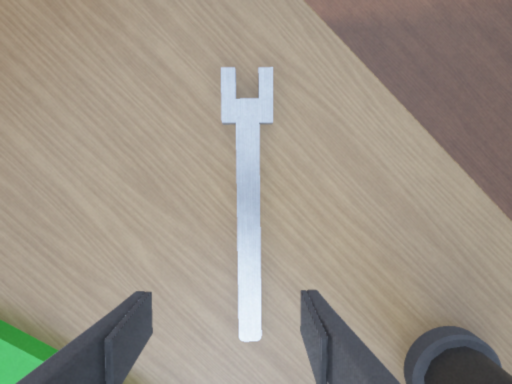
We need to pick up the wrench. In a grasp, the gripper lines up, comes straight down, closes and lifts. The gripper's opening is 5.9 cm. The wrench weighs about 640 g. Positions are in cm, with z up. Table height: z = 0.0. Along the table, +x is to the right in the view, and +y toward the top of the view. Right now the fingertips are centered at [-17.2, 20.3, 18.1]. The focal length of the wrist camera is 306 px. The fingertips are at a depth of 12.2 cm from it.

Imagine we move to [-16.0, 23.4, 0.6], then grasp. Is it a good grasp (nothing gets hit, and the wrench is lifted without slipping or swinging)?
Yes

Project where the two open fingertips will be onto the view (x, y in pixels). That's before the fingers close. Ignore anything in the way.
[222, 196] and [283, 196]

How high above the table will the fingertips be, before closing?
0.6 cm

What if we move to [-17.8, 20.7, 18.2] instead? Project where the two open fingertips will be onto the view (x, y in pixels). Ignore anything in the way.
[136, 301] and [286, 300]

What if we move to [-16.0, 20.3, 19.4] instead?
[173, 328] and [337, 326]
